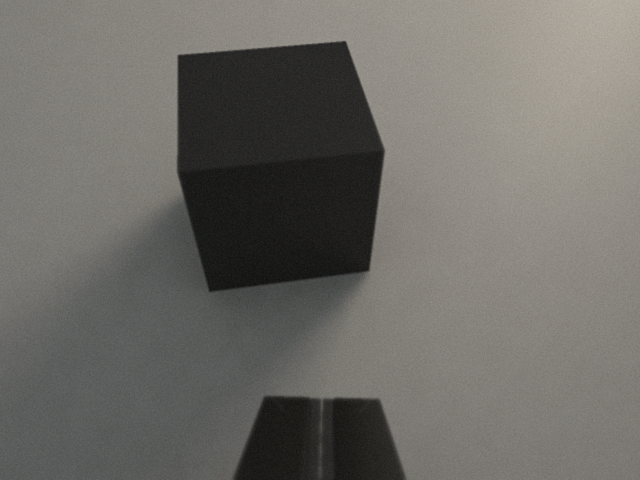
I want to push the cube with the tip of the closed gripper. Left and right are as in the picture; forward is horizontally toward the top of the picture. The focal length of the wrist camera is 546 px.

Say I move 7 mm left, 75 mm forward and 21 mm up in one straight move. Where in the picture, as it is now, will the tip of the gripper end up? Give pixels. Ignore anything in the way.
[289, 82]

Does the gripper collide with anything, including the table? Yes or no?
Yes

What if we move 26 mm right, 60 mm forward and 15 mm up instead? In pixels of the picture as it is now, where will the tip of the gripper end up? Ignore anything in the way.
[443, 147]

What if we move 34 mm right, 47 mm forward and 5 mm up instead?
[480, 225]
